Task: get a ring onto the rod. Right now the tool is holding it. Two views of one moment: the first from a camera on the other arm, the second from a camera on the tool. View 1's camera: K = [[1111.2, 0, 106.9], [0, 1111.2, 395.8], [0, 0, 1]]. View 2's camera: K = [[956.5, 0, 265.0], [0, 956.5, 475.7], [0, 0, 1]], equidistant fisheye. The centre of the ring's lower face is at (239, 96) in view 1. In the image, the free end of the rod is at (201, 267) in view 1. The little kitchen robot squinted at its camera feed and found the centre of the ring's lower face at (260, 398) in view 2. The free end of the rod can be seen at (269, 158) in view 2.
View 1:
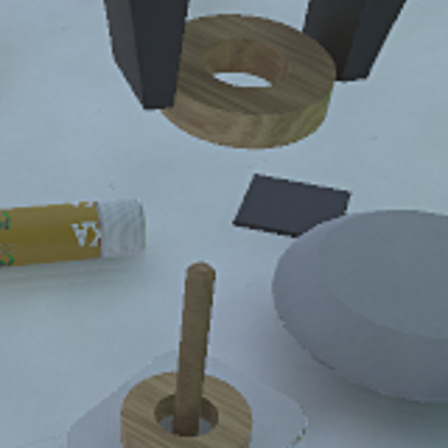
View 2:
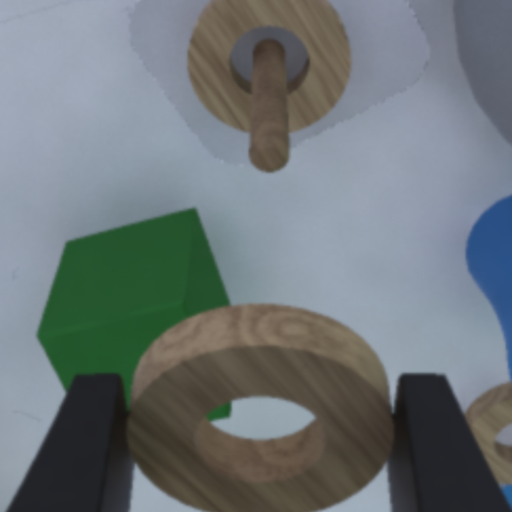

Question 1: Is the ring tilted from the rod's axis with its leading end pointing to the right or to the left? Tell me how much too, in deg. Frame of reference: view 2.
0 deg
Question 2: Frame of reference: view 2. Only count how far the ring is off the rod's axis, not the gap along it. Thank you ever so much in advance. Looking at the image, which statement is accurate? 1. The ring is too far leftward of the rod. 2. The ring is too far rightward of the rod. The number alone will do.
1
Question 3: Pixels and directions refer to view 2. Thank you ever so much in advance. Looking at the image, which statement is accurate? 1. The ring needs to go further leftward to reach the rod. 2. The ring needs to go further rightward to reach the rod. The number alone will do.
2
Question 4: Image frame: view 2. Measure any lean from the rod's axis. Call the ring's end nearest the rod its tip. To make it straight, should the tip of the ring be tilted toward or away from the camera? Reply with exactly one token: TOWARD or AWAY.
AWAY
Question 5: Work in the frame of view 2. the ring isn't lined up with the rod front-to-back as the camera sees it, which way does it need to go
forward, toward the camera
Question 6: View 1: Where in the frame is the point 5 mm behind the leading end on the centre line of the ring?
(243, 72)
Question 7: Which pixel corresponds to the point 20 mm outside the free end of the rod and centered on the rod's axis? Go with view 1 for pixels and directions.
(209, 184)
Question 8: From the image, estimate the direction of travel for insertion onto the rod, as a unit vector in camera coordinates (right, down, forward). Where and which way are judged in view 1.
[-0.02, 0.74, 0.67]
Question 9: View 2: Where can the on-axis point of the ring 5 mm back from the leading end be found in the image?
(260, 429)
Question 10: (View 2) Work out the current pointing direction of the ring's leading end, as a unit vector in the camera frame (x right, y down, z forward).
[0.00, -0.78, 0.62]
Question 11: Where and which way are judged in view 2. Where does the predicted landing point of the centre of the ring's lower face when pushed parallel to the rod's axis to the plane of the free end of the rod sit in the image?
(262, 217)
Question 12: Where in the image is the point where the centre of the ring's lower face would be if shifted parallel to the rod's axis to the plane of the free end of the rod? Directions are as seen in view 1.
(216, 297)
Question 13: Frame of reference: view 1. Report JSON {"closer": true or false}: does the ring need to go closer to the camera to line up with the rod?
{"closer": false}
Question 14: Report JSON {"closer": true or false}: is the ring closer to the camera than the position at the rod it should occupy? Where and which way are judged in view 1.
{"closer": true}
